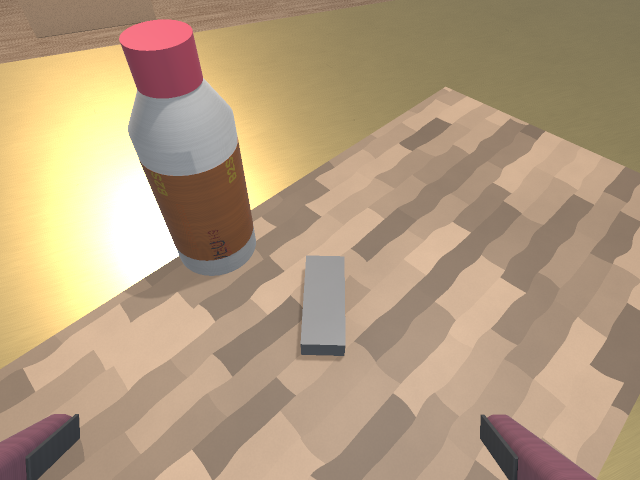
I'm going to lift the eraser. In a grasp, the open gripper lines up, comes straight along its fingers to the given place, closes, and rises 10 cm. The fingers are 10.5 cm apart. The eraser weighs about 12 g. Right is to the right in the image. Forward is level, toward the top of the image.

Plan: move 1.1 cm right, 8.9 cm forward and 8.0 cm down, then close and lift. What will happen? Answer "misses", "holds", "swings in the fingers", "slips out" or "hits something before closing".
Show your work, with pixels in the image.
Open fingertips: (226, 299) and (416, 299)
Their height above the table: 0.7 cm
Way in: clear.
The fingers overlap it by 1.1 cm from their tips.
Width at the pads: 2.1 cm
Once gripped, the pads press on it head-on.
Weight: about 12 g
Center of mass: (324, 302)
The pads can hold that.
Answer: holds
